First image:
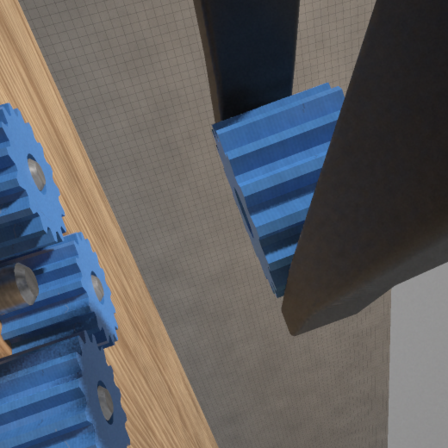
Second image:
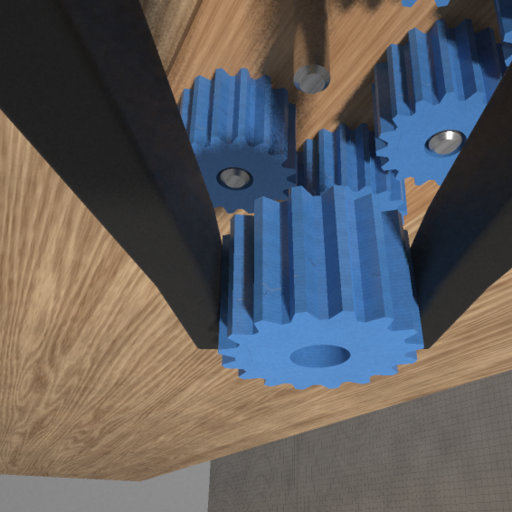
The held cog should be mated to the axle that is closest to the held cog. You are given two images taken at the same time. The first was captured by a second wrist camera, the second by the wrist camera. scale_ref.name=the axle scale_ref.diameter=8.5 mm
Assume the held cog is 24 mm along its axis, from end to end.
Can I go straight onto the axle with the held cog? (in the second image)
Not yet. Swing the held cog's tail end 4° farther from the camera, pivoting on its leading end. Then guide it straight on.
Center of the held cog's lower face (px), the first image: [243, 212]
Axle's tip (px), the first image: [31, 281]
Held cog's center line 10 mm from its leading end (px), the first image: [290, 195]
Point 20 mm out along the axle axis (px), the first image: [134, 249]
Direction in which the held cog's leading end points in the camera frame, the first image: [-0.93, 0.36, -0.06]
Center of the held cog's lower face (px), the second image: [314, 245]
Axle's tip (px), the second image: [312, 84]
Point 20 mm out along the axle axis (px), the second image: [312, 155]
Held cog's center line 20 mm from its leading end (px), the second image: [319, 337]
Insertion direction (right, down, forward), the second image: [0.01, -0.93, 0.36]
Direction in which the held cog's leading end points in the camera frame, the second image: [-0.02, -0.90, 0.43]
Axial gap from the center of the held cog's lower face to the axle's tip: 42.7 mm
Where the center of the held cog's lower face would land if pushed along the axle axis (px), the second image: [312, 81]
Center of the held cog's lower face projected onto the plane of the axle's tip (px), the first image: [30, 280]
